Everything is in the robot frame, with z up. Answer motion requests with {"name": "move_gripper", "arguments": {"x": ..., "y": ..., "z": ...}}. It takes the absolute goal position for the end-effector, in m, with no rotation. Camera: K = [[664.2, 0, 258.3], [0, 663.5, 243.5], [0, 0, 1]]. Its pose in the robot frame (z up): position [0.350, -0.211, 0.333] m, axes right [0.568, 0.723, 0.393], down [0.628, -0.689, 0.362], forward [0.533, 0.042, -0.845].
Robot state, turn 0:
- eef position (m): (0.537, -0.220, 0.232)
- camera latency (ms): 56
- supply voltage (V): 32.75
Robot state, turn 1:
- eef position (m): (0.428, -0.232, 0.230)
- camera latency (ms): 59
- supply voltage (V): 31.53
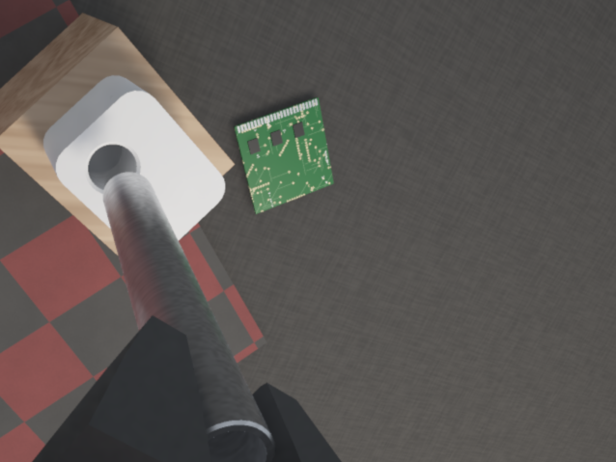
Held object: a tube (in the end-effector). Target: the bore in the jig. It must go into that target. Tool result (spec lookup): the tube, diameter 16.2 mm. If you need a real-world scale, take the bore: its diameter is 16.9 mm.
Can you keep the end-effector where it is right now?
{"name": "move_gripper", "arguments": {"x": 0.428, "y": -0.232, "z": 0.230}}
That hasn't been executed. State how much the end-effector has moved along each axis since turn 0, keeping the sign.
(-0.109, -0.012, -0.002)
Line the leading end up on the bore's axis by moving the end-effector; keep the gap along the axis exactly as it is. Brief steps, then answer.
Now at (0.428, -0.232, 0.230)
Move by (-0.003, 0.002, 0.000)
x: 0.428 - 0.003 = 0.425
y: -0.232 + 0.002 = -0.230
z: 0.230 + 0.000 = 0.230
=> {"name": "move_gripper", "arguments": {"x": 0.425, "y": -0.230, "z": 0.230}}
